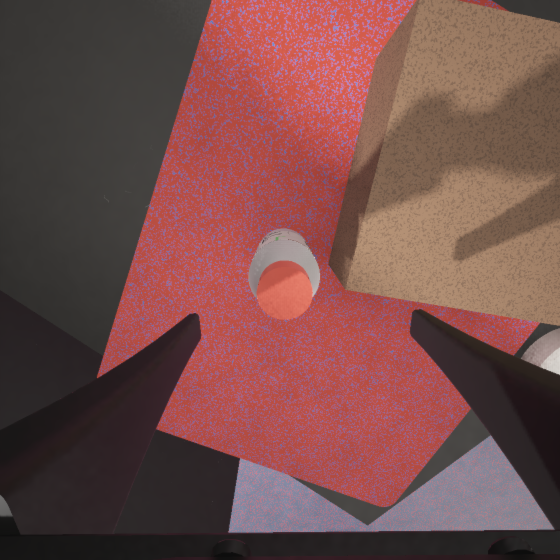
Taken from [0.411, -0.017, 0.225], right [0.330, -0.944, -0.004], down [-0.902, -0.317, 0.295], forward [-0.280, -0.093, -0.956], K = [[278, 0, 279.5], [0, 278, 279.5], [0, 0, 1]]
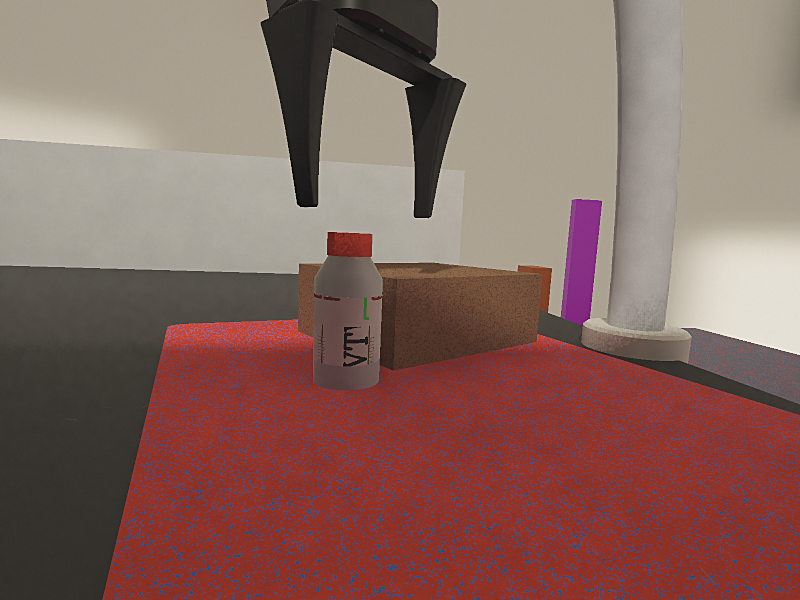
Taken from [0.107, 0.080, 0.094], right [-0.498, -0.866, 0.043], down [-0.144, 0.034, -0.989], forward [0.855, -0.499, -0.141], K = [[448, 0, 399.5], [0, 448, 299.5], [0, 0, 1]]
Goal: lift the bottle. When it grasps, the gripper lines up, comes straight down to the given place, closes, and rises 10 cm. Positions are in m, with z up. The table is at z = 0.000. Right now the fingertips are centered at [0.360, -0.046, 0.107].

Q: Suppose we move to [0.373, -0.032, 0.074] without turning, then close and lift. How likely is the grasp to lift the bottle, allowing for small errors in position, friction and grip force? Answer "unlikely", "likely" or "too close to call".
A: too close to call
